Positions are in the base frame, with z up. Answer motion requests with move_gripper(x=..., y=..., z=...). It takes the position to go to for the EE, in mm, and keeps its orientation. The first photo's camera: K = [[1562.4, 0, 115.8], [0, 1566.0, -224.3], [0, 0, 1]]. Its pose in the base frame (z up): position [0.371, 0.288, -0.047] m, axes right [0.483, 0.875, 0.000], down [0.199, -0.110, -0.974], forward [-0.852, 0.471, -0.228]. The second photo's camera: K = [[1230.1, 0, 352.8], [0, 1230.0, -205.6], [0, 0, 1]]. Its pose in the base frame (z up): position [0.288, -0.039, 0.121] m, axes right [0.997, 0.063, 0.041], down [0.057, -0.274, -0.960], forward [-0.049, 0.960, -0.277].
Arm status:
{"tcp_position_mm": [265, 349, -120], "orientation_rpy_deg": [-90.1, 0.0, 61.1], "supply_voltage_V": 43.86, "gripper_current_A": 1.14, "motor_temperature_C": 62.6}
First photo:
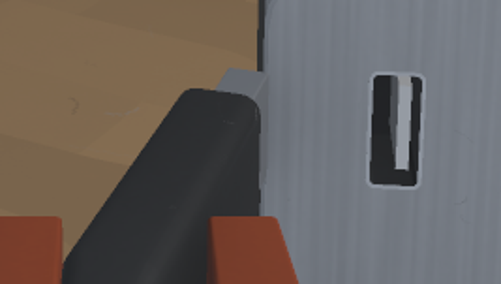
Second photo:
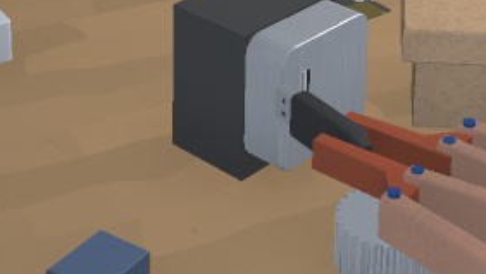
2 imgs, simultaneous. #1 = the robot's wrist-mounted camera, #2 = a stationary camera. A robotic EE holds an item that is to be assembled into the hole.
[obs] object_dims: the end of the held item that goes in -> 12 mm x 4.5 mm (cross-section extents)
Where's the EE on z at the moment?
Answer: -120 mm
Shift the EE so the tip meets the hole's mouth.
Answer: move_gripper(x=274, y=362, z=-120)
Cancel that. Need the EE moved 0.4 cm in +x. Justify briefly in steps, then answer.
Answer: Now at [265, 349, -120]
Move by [4, 0, 0]
x: 265 + 4 = 269
y: 349 + 0 = 349
z: -120 + 0 = -120
So: move_gripper(x=269, y=349, z=-120)
